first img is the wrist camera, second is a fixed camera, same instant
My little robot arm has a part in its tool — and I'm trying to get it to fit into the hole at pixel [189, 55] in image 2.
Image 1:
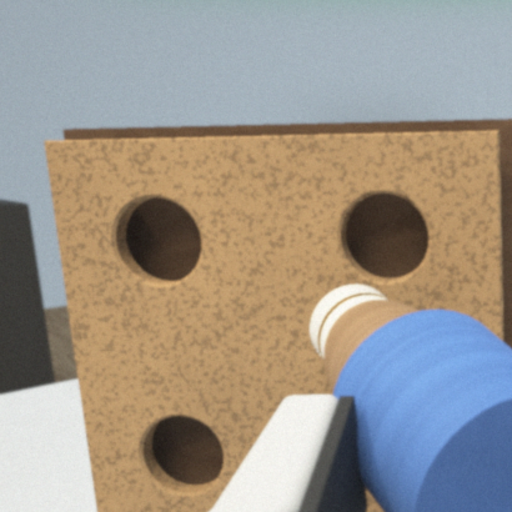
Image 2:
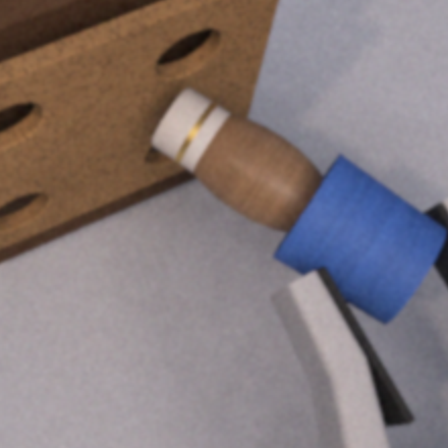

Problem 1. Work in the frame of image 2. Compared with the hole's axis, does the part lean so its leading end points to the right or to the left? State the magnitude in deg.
Left, 25.8°

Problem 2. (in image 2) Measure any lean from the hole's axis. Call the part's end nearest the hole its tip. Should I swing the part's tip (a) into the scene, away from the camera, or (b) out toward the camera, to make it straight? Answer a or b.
a

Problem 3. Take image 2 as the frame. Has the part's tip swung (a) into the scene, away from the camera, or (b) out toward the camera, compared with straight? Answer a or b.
b

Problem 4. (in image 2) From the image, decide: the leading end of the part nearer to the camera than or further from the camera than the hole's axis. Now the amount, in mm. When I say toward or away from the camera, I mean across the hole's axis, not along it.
Further, 13.2 mm
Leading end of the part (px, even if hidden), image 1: (351, 324)
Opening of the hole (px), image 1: (384, 238)
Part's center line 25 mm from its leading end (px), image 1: (395, 370)
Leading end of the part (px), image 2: (169, 115)
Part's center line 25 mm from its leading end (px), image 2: (258, 173)
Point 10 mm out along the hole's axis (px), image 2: (210, 88)
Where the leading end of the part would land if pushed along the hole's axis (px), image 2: (161, 100)
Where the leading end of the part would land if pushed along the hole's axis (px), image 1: (357, 319)
